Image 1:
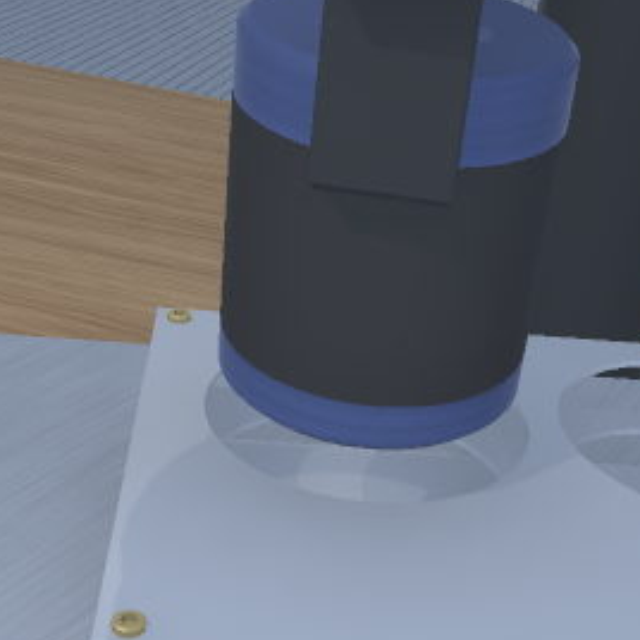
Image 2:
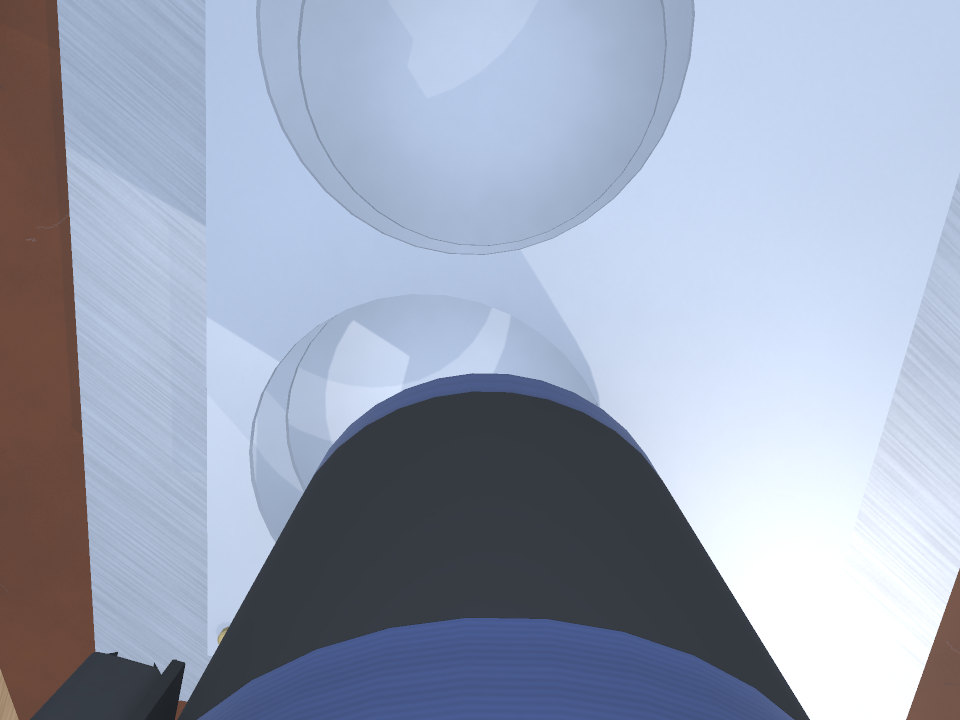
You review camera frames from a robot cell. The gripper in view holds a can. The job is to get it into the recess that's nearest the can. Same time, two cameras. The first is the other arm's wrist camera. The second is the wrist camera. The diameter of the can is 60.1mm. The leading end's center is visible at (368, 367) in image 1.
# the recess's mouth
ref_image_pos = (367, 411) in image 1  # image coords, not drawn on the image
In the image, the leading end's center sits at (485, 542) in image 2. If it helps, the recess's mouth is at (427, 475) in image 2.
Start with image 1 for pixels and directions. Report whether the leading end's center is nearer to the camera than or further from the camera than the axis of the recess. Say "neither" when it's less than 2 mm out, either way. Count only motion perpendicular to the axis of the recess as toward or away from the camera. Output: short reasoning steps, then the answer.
Image 1: leading end at (368, 367), recess at (367, 411)
Image 2: leading end at (485, 542), recess at (427, 475)
Let g be the gap along the axis, d the offset away from image 1's camera, and s the offset to the right in image 1
s ≈ -1.0 mm
In image 1 it looks 8.6 mm out along the axis: 0.87 g + 0.49 d = 8.6
In image 2 it looks 12.5 mm across the axis (right is positive): -1.0 d - 0.09 s = 12.5
Solving: g = 16.9 mm, d = -12.4 mm
So: Nearer
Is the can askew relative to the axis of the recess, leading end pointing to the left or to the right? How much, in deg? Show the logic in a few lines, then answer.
Leading end at (368, 367)
30 mm back along its center line: (384, 233)
If it were straight, that would be at (385, 228)
The difference has a component of 0.5 px to the left
At about 5.27 px/mm, that's 0.5 / 5.27 = 0.1 mm
Its back end leans asin(0.1 / 30) = 0° that way
So: 0 degrees
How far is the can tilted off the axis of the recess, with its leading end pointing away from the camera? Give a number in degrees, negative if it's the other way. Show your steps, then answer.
Leading end at (368, 367)
30 mm back along its center line: (384, 233)
If it were straight, that would be at (385, 228)
The difference has a component of 4.1 px nearer to the camera
At about 1.95 px/mm, that's 4.1 / 1.95 = 2.1 mm
Its back end leans asin(2.1 / 30) = 4° that way, so its leading end points further from the camera
So: 4
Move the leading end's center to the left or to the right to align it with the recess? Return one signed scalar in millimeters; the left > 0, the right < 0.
-1.0
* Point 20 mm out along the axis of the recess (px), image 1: (378, 327)
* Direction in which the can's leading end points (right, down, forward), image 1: [-0.10, 0.86, 0.49]
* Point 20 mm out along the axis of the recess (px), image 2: (410, 529)
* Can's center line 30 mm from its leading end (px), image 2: (488, 681)
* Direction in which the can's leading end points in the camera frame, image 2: [0.00, -0.27, 0.96]
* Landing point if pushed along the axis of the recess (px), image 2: (490, 495)
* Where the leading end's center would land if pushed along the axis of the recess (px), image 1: (359, 440)
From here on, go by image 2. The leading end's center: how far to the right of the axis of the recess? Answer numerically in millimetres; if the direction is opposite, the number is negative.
12.4
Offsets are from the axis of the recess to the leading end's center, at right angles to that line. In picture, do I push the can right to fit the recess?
No
